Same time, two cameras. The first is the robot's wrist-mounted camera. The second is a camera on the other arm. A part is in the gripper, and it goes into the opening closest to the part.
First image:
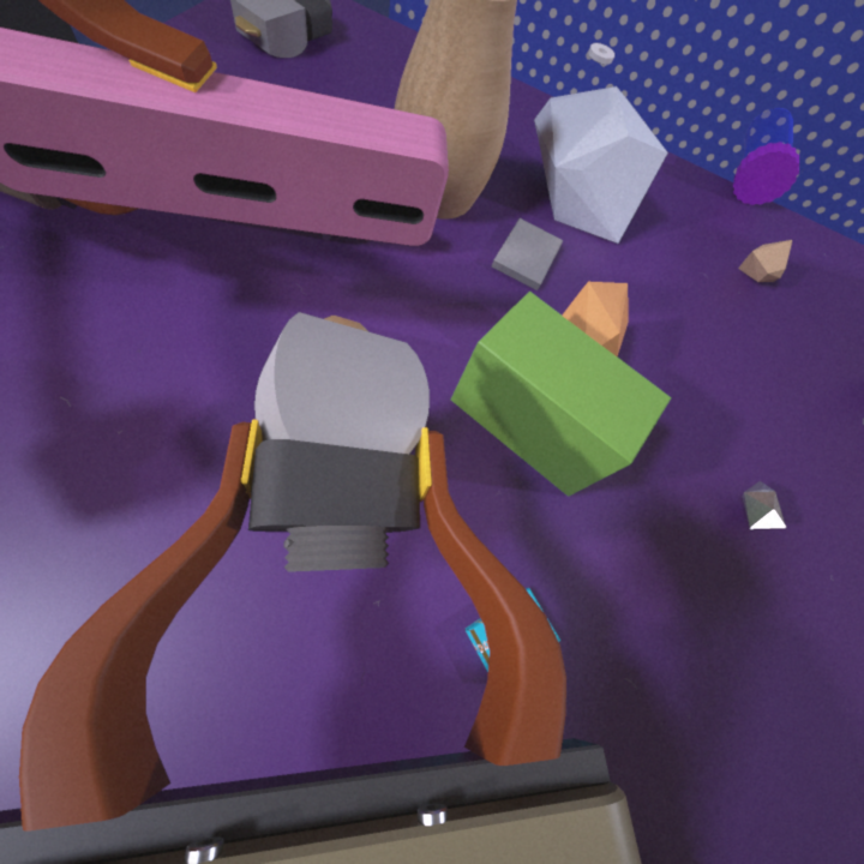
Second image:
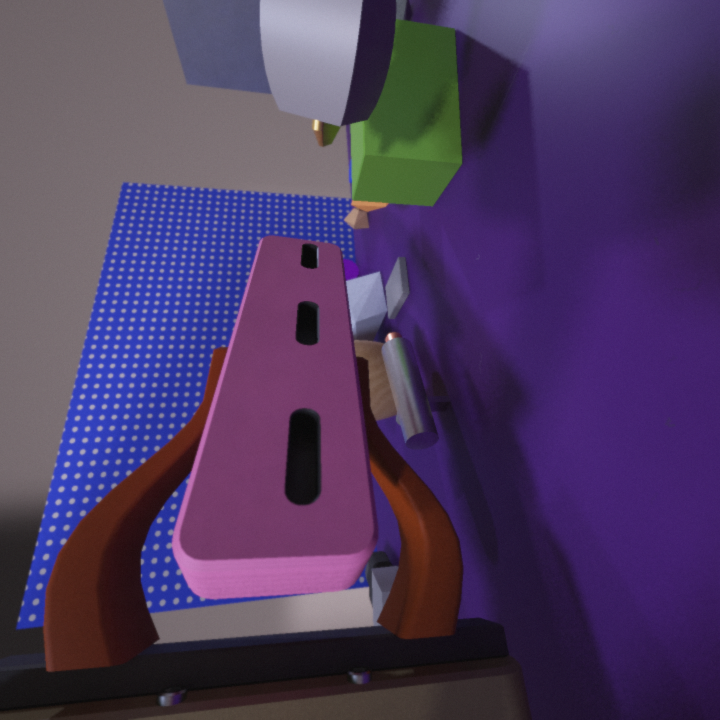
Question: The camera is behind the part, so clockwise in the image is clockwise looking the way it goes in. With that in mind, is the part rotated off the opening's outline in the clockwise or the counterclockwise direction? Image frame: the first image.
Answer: It's rotated off in the clockwise direction.
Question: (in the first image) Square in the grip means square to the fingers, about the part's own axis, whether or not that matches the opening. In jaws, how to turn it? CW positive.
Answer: -20.1°
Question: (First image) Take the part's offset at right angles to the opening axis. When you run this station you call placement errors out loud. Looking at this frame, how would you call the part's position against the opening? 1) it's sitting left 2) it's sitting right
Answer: 1
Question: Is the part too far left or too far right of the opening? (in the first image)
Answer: left
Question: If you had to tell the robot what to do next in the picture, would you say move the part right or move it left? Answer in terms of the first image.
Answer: I'd say move it right.
